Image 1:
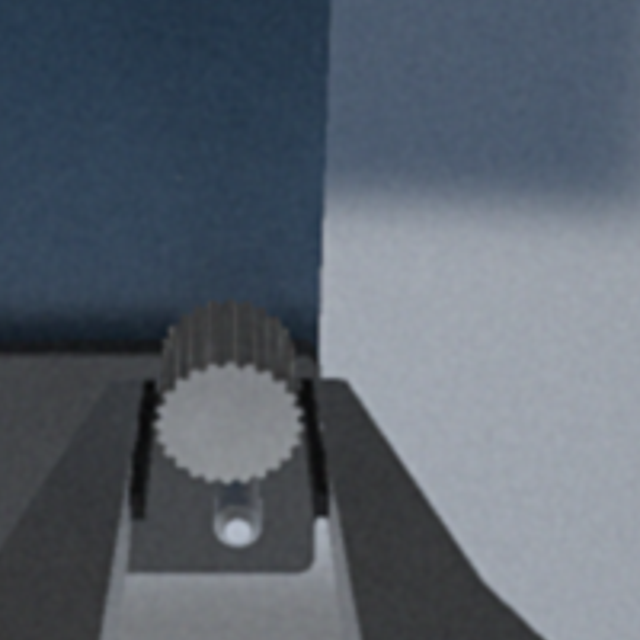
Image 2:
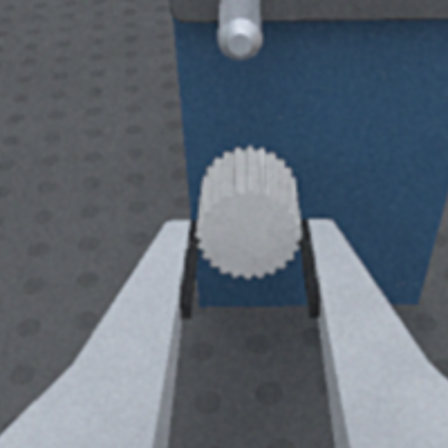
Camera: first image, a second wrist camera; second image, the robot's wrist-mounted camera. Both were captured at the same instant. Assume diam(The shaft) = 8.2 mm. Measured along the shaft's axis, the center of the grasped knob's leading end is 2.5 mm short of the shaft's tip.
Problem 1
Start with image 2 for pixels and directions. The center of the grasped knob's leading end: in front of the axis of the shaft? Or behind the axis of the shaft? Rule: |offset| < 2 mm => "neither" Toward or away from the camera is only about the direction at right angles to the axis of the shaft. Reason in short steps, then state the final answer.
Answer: Image 2: leading end at [248, 189], shaft at [240, 44]
Image 1: leading end at [228, 357], shaft at [237, 531]
Let g be the gap along the axis, d the offset away from image 2's camera, and s the offset to the right in image 2
s ≈ 1.2 mm
In image 2 it looks 30.3 mm out along the axis: 0.45 g + 0.89 d - 0.01 s = 30.3
In image 1 it looks -26.6 mm out along the axis: 0.52 g - 0.85 d = -26.6
Solving: g = 2.5 mm, d = 32.8 mm
Answer: behind
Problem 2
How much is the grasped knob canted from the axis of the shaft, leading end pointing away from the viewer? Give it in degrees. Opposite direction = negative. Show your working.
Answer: Leading end at [248, 189]
10 mm back along its center line: [248, 213]
If it were straight, that would be at [249, 220]
The difference has a component of 6.5 px toward the viewer
At about 3.63 px/mm, that's 6.5 / 3.63 = 1.8 mm
Its back end leans asin(1.8 / 10) = 10° that way, so its leading end points away from the viewer
Answer: 10
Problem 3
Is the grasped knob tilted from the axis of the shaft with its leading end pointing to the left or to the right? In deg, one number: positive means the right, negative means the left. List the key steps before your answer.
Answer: Leading end at [248, 189]
10 mm back along its center line: [248, 213]
If it were straight, that would be at [249, 220]
The difference has a component of 0.4 px to the left
At about 4.88 px/mm, that's 0.4 / 4.88 = 0.1 mm
Its back end leans asin(0.1 / 10) = 1° that way, so its leading end points to the right
Answer: 1
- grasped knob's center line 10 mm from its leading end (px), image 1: [228, 392]
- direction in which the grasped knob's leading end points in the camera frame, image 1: [0.00, -0.53, 0.85]
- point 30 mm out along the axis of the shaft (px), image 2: [241, 137]
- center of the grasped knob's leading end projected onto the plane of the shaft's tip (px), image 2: [248, 182]
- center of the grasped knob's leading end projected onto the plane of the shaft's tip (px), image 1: [228, 351]
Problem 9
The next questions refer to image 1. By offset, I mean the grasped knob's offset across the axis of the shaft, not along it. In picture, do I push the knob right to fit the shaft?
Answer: Yes
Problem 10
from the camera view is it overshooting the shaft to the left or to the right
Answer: to the left
